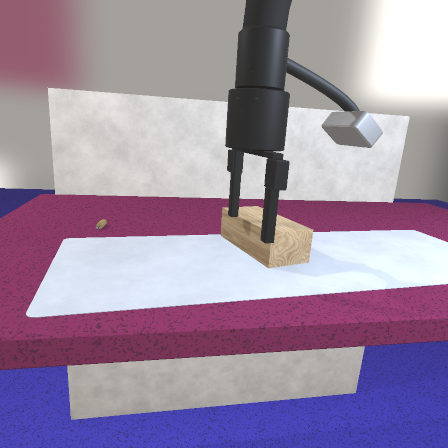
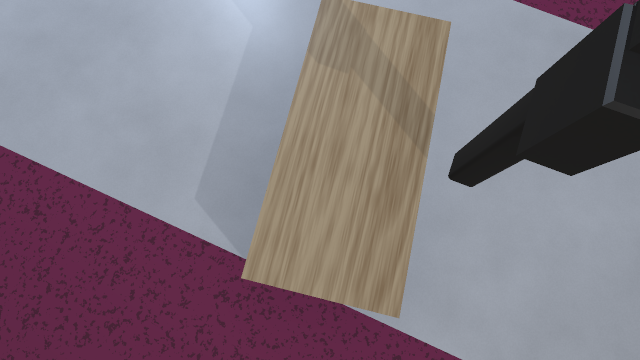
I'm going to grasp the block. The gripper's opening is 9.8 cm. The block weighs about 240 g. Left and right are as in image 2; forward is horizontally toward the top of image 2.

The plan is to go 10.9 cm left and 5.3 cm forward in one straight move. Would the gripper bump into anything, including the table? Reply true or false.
false
